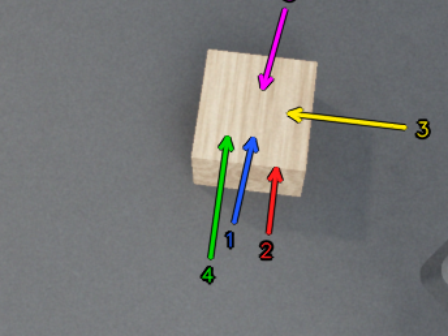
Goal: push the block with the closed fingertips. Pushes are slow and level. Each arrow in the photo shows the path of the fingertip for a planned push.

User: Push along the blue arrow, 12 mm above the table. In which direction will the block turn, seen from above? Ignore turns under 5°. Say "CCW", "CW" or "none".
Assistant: none
